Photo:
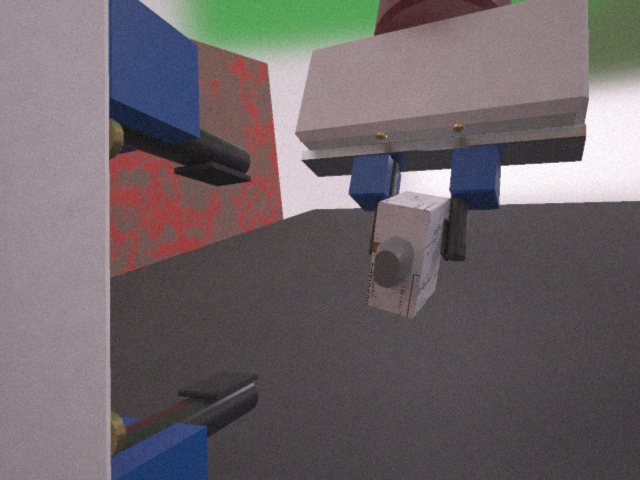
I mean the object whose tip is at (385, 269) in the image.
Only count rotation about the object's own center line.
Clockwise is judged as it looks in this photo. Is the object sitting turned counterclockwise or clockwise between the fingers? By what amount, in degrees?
Clockwise, 11.0°
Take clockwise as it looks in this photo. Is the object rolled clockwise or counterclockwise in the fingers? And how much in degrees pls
Clockwise, 11.0°
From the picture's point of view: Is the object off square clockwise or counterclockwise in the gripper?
Clockwise
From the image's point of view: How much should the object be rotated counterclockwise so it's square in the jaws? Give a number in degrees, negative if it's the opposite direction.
11.0
